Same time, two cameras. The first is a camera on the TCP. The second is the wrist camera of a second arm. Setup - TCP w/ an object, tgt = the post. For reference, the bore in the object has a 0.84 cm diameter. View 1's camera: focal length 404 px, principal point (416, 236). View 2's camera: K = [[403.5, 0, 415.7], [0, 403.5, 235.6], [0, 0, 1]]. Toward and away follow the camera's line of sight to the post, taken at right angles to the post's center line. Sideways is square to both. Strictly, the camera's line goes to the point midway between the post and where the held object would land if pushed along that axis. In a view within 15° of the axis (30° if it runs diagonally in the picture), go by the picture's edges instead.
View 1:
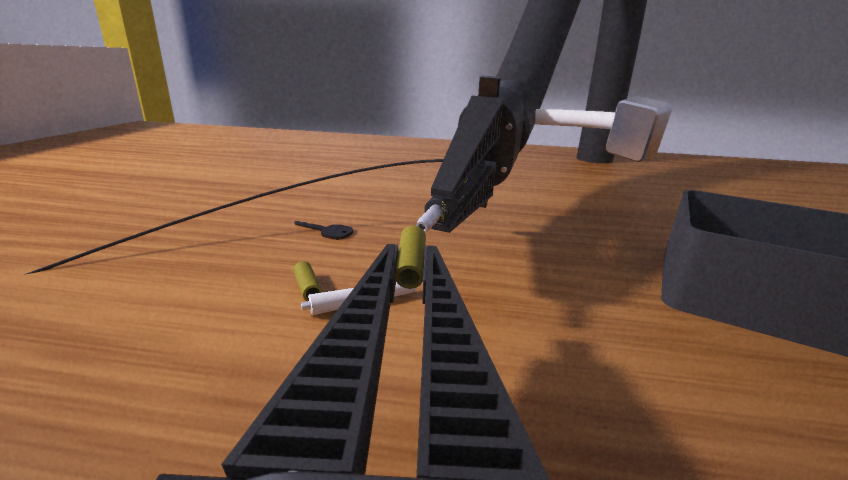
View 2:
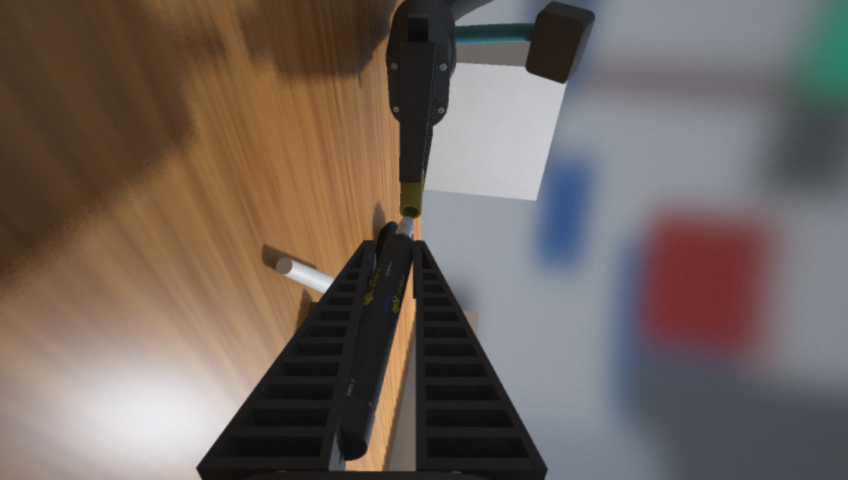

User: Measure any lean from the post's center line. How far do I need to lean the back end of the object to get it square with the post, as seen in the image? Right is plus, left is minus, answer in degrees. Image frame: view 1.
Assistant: -18°

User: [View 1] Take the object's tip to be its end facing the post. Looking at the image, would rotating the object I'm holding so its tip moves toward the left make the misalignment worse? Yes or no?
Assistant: Yes
